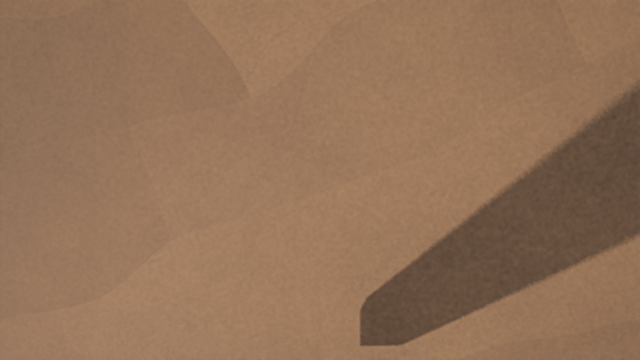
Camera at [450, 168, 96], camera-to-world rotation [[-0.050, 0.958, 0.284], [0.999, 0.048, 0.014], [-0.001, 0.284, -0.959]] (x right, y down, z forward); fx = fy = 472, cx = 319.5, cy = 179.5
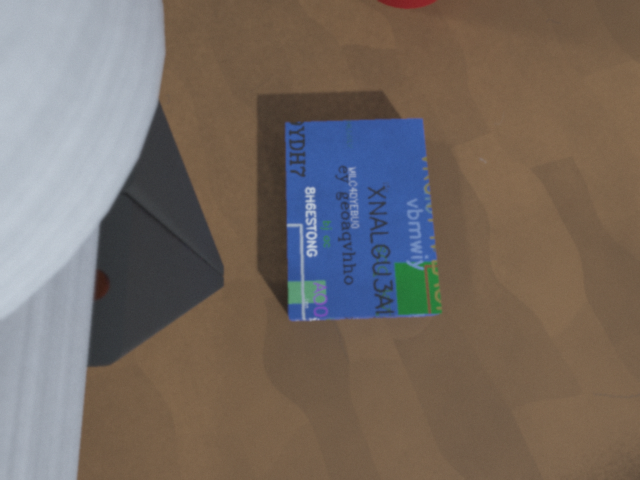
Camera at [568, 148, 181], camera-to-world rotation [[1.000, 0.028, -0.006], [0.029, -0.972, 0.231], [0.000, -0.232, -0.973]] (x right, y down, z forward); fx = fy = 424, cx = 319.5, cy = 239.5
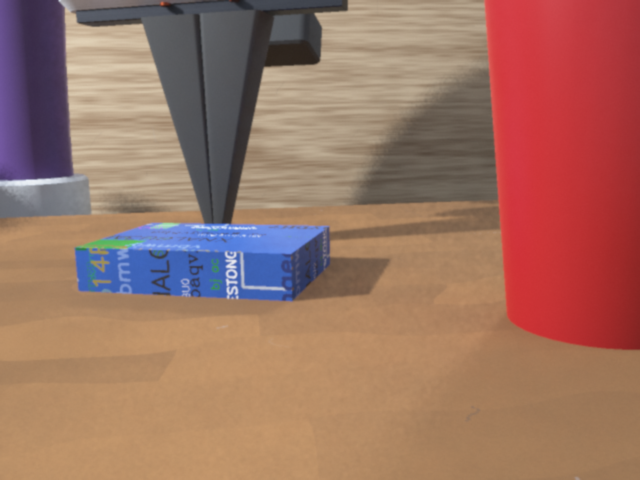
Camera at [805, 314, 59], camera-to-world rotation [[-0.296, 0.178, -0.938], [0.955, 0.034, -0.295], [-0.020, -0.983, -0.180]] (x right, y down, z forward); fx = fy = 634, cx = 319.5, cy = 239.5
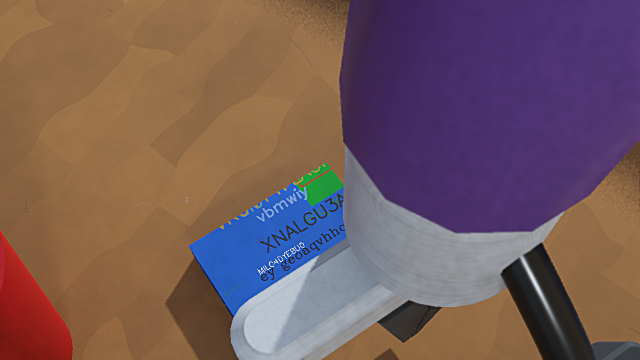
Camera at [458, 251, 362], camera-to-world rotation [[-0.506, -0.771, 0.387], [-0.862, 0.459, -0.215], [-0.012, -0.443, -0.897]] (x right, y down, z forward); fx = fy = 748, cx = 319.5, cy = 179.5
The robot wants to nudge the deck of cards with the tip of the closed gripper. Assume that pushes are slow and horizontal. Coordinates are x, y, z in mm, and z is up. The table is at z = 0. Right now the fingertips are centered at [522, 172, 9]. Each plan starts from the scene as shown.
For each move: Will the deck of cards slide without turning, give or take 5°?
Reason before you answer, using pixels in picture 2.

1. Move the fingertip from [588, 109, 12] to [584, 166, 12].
Center of mass: [357, 218]
Path: [371, 453] to [362, 295]
The line of the push goes through the center of mass.
That leaves almost no lever to turn it.
Answer: Yes

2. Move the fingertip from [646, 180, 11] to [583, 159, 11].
Center of mass: [357, 218]
Path: [515, 265] to [358, 313]
Looking along the push, its line passes 38 mm left of the center of mass.
Pushing on the left turns it clockwise.
Answer: No

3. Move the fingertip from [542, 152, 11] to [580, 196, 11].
Center of mass: [357, 218]
Path: [253, 330] to [351, 223]
The line of the push goes through the center of mass.
The fingertip meets that side 46° from head-on, so it slides along it, and the force ends up right of the center of mass.
That turns it counterclockwise.
Answer: No
